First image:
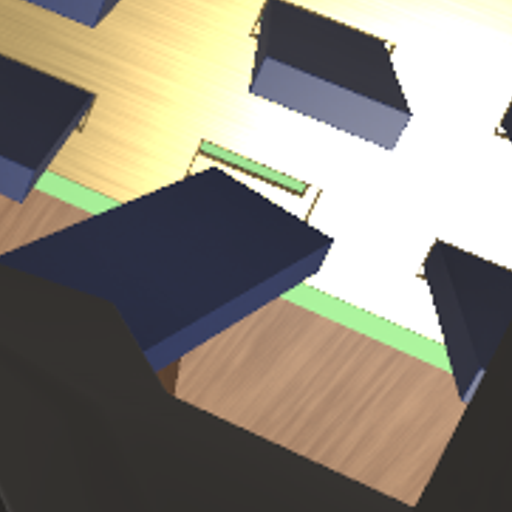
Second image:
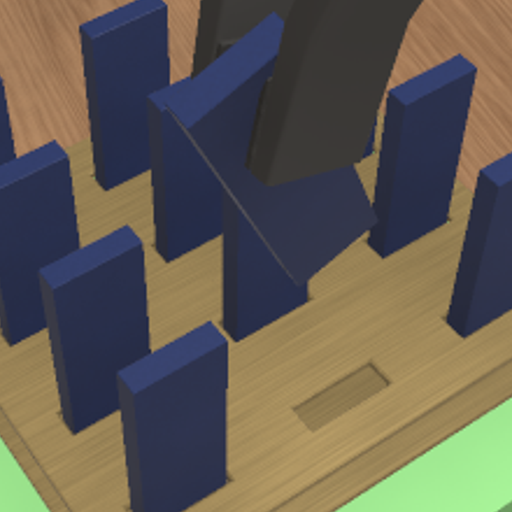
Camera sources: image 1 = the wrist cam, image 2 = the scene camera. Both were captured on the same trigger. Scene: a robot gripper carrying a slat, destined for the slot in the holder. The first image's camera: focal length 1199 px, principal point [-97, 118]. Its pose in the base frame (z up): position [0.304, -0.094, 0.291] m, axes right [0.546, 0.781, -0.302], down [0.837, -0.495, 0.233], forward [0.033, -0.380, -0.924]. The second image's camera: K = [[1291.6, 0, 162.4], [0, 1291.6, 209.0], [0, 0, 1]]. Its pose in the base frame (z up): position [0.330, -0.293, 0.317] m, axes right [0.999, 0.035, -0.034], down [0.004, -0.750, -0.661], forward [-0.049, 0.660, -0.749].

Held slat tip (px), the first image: [266, 217]
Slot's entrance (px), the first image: [252, 183]
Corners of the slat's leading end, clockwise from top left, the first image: [215, 164], [336, 239], [319, 271], [201, 196]
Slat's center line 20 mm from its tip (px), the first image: [195, 253]
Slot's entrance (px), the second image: [341, 394]
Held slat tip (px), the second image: [330, 244]
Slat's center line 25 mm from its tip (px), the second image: [306, 203]
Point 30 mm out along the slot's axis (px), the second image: [352, 312]
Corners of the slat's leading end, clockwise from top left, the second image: [282, 267], [360, 201], [378, 221], [299, 287]
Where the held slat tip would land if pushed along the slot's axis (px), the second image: [317, 368]
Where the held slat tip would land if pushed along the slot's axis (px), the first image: [271, 142]

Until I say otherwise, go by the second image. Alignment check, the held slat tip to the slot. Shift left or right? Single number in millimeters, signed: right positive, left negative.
5.9

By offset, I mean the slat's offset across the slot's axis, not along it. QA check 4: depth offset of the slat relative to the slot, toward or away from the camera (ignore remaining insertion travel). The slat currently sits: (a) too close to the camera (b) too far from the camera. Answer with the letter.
b

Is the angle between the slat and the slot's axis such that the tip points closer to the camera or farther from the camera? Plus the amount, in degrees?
24° farther

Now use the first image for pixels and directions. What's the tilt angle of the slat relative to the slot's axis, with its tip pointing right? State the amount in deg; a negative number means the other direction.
26

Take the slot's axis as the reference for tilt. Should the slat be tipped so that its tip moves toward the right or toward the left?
Its tip should move toward the left.
